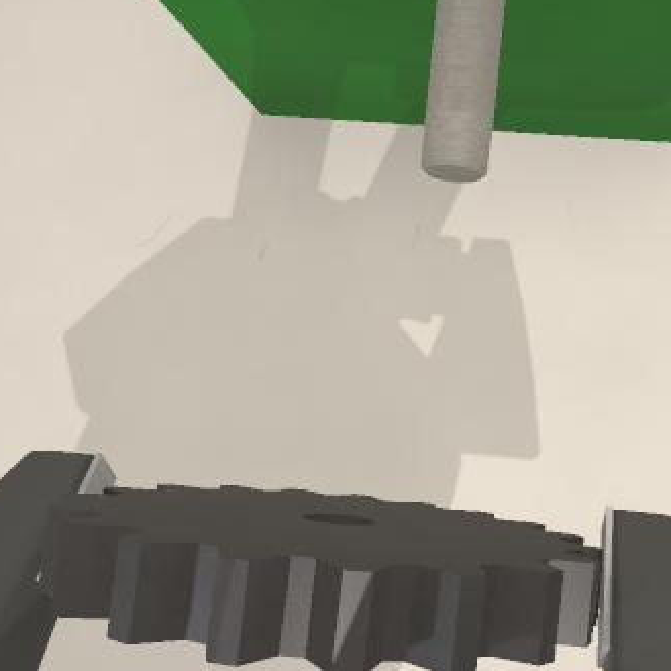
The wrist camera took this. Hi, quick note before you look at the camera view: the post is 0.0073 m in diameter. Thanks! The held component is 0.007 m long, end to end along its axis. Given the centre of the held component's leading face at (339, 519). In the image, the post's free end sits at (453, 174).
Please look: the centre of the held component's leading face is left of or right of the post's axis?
Left
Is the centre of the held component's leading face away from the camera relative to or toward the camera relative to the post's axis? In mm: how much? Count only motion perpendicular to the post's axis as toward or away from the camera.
Toward, 4.5 mm
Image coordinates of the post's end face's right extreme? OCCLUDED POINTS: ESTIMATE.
(482, 177)
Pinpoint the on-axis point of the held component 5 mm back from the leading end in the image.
(333, 569)
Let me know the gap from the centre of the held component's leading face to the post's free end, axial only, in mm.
37.8 mm
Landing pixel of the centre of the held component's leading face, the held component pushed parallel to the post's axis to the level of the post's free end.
(378, 152)
